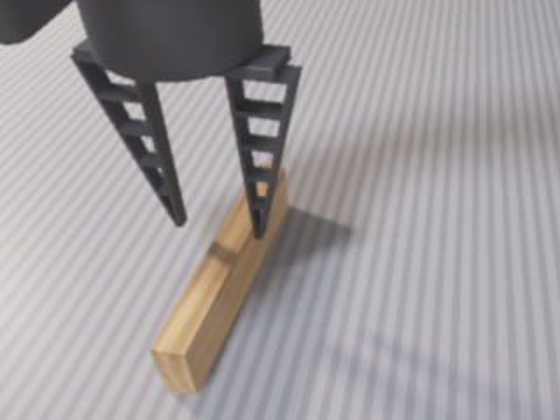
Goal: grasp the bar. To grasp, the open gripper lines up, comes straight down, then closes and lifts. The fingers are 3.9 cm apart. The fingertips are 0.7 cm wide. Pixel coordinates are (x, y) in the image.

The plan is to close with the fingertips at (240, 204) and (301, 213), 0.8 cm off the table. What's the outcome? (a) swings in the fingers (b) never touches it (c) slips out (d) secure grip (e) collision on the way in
d
